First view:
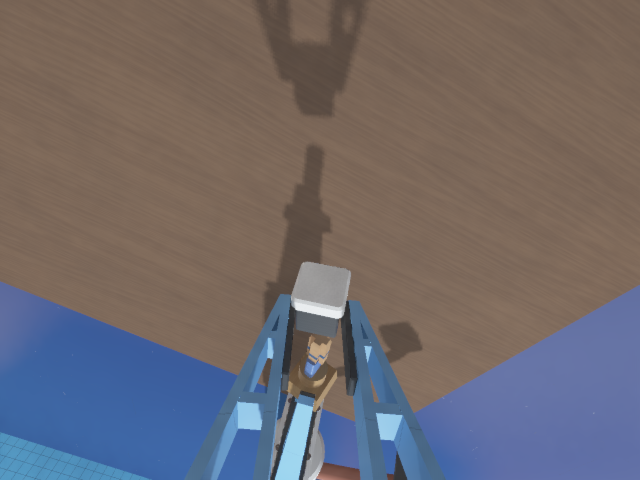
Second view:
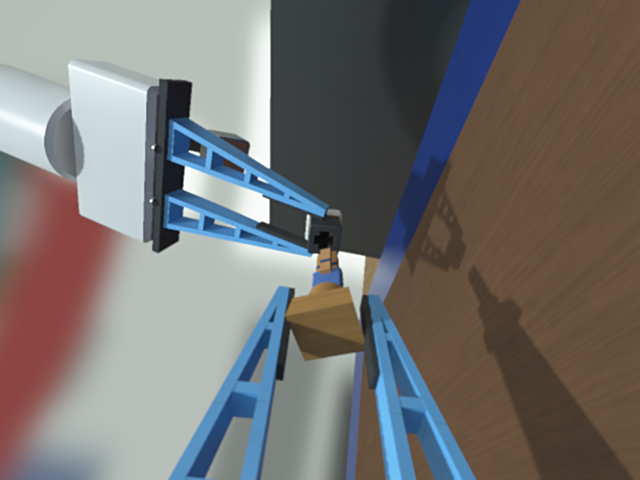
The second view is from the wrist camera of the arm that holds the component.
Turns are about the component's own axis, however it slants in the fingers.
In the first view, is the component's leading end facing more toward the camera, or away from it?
Toward
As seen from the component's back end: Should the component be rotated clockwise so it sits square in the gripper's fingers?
Yes
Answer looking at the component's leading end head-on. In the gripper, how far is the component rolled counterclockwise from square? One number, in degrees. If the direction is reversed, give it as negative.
-21.2
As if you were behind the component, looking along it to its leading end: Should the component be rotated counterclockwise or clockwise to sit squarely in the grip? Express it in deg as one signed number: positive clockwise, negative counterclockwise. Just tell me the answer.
21.2
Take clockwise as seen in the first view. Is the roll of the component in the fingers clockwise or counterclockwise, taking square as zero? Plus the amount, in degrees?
21.2° clockwise
